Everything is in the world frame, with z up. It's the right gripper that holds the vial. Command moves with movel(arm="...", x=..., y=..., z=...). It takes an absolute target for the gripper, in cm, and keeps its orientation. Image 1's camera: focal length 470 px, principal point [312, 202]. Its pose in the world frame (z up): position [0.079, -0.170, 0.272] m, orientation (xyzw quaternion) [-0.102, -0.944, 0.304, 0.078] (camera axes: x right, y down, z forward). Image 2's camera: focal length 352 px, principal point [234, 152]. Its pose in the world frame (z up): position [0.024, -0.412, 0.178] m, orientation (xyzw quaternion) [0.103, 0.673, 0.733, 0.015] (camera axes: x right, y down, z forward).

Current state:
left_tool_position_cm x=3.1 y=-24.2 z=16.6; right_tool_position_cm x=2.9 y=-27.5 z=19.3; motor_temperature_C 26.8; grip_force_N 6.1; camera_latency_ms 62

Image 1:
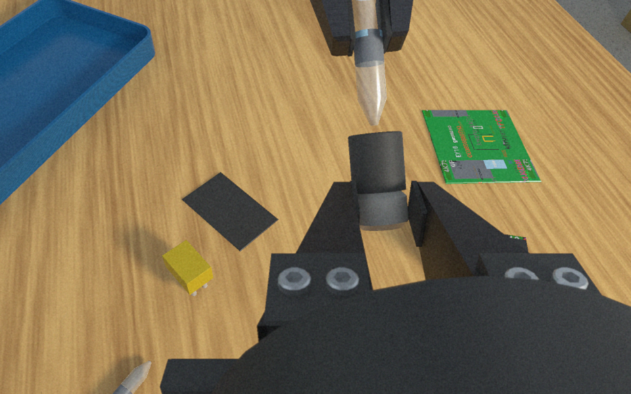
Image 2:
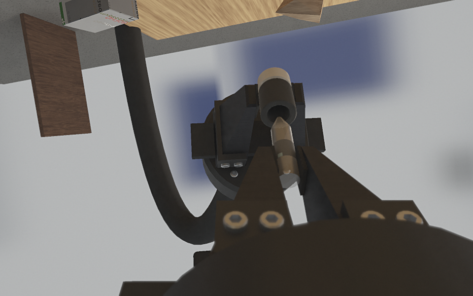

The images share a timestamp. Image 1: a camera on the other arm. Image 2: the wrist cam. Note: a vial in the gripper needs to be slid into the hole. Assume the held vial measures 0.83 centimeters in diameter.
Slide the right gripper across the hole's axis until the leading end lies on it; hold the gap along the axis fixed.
movel(arm="right", x=2.9, y=-27.5, z=19.3)
